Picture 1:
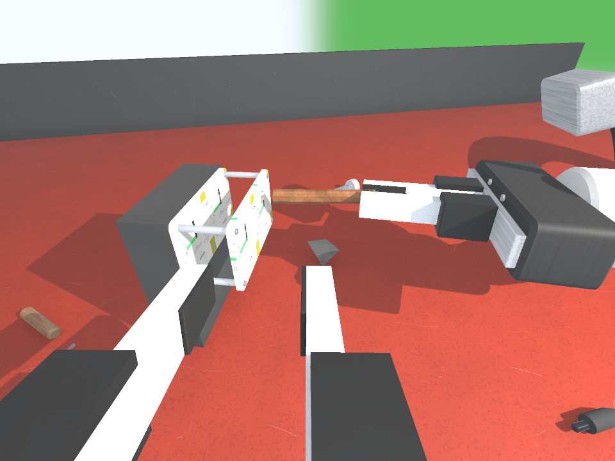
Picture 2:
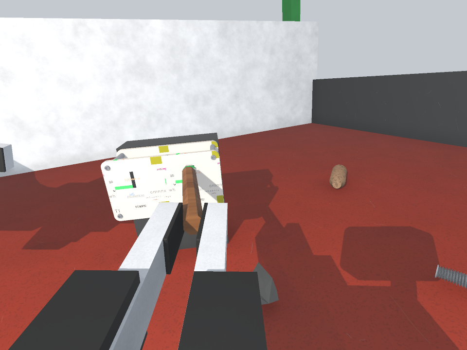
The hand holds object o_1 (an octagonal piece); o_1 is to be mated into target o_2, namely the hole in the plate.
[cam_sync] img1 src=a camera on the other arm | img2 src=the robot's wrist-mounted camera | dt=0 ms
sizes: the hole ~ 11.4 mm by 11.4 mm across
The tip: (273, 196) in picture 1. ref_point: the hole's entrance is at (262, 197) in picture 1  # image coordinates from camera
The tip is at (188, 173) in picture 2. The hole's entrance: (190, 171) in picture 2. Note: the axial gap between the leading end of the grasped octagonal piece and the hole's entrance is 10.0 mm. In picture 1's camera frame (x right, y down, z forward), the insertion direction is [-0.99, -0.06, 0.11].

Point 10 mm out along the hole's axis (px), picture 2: (189, 175)
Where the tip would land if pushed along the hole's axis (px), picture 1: (262, 195)
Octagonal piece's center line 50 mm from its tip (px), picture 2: (191, 197)
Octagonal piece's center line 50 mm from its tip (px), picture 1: (332, 196)
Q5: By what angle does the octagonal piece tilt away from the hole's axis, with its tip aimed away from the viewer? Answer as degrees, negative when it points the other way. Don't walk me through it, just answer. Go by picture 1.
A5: -5.4
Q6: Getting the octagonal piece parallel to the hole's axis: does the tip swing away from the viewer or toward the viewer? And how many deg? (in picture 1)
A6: Away, 5.4°
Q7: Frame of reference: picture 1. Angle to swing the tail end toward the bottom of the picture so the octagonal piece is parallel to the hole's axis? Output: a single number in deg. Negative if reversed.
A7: 2.6
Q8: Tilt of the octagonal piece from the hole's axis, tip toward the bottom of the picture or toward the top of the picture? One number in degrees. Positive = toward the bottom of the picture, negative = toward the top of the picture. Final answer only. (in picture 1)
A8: 2.6
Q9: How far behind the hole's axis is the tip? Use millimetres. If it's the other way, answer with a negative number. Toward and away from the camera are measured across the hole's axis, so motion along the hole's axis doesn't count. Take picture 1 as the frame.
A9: -0.8
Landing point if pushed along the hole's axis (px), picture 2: (189, 169)
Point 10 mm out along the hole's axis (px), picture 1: (273, 198)
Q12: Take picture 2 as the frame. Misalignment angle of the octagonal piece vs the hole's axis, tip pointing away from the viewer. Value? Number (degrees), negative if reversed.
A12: 1.7
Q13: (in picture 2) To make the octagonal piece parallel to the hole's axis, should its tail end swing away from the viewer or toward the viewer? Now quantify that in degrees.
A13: Away, 1.7°
